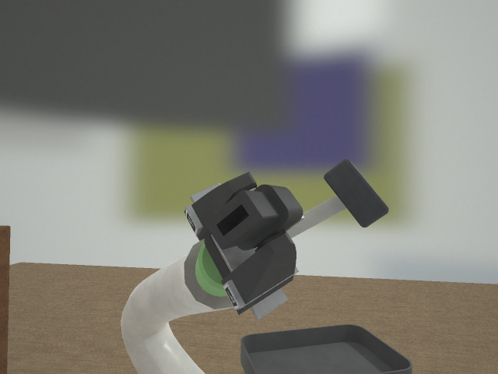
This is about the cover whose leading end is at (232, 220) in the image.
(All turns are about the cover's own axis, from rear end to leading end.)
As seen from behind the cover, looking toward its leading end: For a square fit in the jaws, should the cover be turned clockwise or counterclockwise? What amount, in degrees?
3.0° counterclockwise
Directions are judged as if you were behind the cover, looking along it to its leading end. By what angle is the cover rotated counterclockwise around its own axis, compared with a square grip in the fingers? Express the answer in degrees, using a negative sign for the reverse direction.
-3.0
